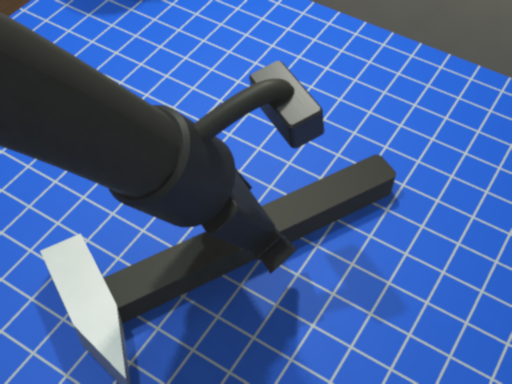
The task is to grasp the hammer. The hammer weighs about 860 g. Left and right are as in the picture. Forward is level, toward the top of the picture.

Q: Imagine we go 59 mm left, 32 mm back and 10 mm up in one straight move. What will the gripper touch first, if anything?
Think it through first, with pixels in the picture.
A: Path of the gripper's tip: (268, 219) to (189, 246)
Height above the table: 26 mm to 36 mm
Nothing is in the way.
Answer: Nothing
